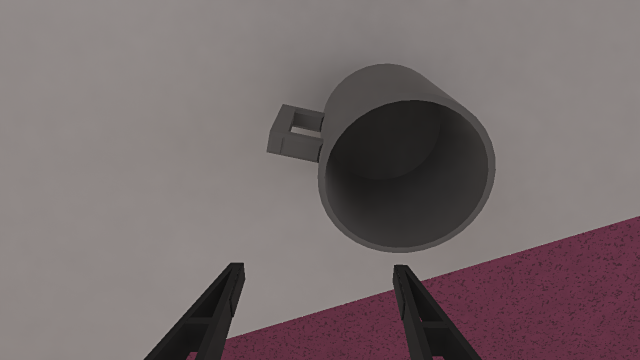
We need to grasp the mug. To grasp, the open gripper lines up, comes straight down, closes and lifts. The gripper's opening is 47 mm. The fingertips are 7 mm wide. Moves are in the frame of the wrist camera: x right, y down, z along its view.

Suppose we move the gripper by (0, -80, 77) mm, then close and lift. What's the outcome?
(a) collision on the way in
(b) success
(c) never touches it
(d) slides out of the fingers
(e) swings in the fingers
a
